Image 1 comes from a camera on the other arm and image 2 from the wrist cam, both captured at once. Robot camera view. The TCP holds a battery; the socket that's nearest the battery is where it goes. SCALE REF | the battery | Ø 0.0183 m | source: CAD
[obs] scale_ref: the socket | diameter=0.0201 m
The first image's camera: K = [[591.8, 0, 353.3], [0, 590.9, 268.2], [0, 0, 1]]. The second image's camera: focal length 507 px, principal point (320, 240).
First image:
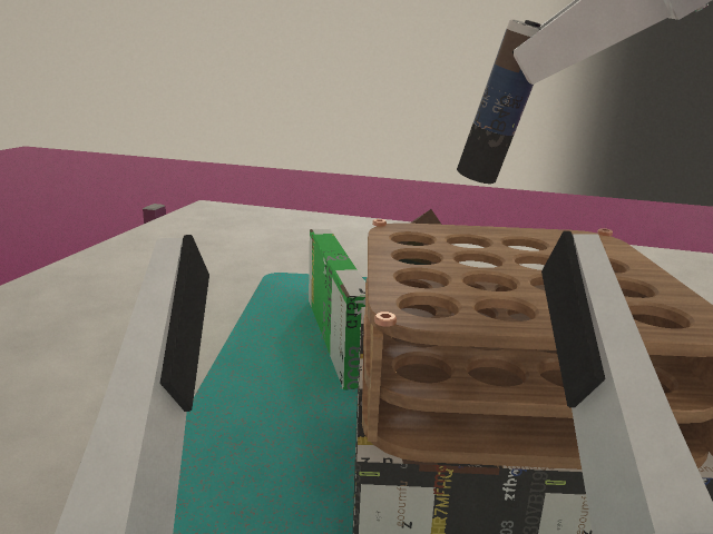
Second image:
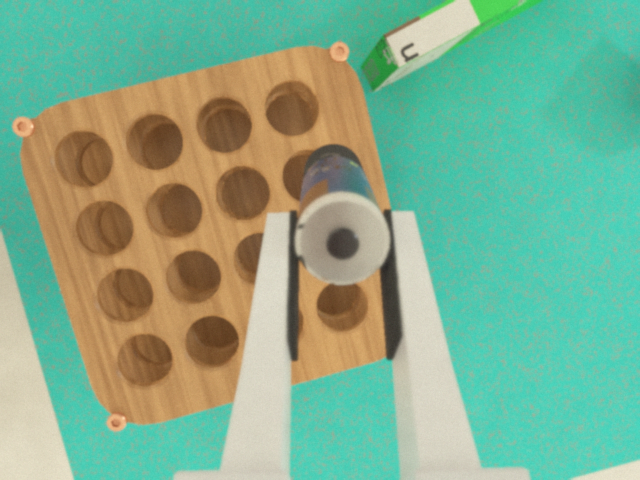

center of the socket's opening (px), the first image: (468, 240)
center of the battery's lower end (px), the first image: (476, 175)
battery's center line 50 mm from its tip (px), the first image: (517, 63)
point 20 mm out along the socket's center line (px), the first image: (473, 198)
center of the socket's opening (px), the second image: (309, 176)
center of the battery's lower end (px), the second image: (333, 172)
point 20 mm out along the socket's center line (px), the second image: (314, 174)
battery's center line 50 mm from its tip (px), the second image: (339, 219)
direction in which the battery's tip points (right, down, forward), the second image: [0.00, -0.33, 0.94]
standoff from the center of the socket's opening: 29 mm
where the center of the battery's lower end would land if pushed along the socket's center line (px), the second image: (323, 175)
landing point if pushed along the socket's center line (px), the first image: (469, 237)

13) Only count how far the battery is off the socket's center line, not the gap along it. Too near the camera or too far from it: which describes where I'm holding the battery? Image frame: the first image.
Too far from it.

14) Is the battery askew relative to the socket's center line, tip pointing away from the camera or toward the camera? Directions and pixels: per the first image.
away

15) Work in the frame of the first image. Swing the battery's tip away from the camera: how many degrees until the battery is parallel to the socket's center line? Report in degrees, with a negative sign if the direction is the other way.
-6.2

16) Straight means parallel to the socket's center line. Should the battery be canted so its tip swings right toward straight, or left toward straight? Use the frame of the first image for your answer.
Right

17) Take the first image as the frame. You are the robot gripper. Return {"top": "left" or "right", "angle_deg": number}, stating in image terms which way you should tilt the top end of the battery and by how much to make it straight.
{"top": "left", "angle_deg": 13.7}
